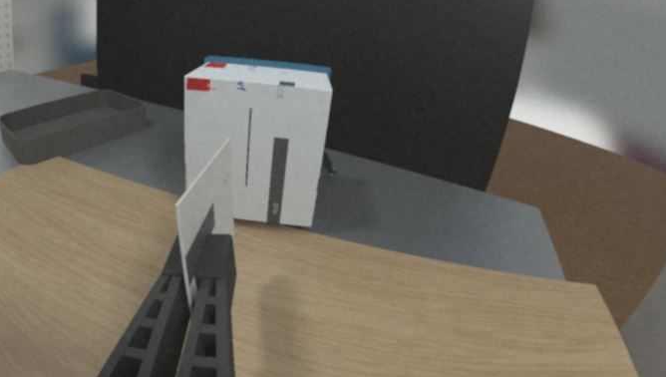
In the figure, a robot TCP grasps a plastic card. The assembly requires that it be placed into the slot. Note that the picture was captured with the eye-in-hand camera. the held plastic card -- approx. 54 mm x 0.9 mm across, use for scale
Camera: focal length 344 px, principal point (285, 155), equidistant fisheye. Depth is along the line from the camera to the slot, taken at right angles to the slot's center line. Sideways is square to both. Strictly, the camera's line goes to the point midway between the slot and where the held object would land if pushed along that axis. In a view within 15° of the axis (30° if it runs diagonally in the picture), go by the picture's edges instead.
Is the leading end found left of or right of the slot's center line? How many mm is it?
left, 0.1 mm
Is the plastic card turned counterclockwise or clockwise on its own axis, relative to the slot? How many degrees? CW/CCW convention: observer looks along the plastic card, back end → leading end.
counterclockwise, 6°
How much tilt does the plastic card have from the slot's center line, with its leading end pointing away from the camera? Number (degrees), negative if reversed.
12
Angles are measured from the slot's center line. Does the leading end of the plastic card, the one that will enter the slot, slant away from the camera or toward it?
away
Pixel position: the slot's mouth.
(248, 149)
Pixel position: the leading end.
(231, 193)
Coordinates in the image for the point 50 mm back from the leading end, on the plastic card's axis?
(212, 239)
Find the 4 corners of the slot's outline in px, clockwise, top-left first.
(249, 109), (251, 109), (247, 185), (245, 184)
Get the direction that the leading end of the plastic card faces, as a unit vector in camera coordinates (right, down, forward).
[-0.02, -0.23, 0.97]
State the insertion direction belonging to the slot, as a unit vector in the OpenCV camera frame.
[0.05, -0.41, 0.91]
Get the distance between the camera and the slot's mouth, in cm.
21.7 cm
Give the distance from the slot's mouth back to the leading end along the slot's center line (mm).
55.1 mm
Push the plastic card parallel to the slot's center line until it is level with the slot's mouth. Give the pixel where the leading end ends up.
(248, 148)
